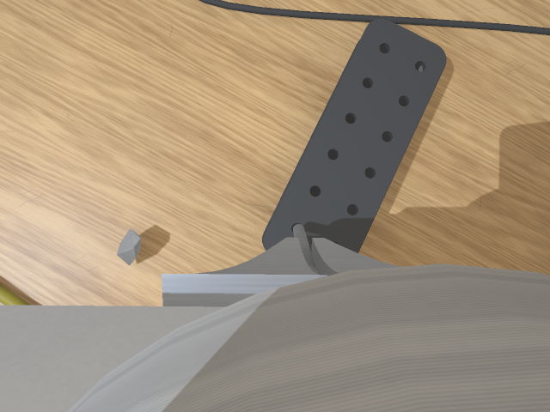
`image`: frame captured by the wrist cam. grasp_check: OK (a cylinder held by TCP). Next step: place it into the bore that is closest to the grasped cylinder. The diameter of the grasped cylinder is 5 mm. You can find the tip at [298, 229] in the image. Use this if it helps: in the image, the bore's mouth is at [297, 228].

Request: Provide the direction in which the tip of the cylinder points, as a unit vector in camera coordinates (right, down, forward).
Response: [0.00, -0.18, 0.98]

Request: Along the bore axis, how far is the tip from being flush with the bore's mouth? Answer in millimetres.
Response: Unclear from nearly end-on: roughly 0 to 15 mm. A look from the side would help.

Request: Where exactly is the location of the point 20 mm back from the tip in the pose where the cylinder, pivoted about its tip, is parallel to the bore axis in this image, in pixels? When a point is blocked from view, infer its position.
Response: [304, 229]

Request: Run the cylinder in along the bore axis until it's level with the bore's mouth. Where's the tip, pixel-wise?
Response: [296, 229]

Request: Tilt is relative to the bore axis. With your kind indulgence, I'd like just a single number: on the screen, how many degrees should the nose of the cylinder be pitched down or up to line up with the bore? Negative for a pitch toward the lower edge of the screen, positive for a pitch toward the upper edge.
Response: -15°

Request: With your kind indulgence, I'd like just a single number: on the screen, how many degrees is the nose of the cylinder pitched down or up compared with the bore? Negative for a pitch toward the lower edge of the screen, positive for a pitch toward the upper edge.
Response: +15°

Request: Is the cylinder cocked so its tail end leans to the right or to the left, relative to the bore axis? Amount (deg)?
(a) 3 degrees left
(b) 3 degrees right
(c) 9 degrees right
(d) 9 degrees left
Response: a

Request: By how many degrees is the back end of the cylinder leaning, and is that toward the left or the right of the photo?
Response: 3°, toward the left.

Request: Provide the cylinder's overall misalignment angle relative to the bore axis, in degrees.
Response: 15
